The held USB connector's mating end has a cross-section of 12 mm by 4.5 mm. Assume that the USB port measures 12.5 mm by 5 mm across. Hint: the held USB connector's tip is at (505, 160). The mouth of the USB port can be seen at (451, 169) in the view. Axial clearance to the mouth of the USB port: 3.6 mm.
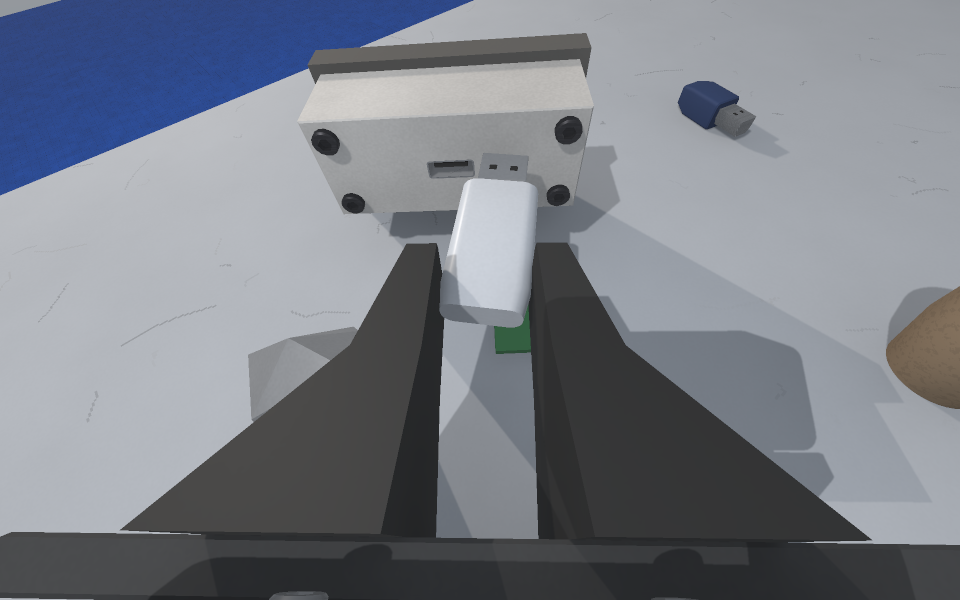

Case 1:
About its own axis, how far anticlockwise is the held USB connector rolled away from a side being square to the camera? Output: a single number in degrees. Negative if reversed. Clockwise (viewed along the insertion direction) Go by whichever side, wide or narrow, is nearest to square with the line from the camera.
5.2
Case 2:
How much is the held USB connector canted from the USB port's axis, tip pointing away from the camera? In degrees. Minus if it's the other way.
-0.7
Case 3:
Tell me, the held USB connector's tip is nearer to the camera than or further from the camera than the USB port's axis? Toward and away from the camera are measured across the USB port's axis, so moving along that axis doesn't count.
Nearer
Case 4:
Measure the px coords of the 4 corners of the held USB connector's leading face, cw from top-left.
(483, 152), (528, 155), (527, 169), (483, 166)
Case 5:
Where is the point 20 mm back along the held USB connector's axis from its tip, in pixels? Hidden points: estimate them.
(497, 214)
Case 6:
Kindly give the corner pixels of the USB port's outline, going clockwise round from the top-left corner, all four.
(427, 162), (472, 160), (473, 175), (430, 177)
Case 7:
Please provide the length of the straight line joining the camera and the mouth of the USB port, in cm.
11.0 cm
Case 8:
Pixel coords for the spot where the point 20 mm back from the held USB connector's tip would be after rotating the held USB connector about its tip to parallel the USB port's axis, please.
(508, 214)
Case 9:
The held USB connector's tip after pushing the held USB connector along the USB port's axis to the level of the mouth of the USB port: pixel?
(505, 152)
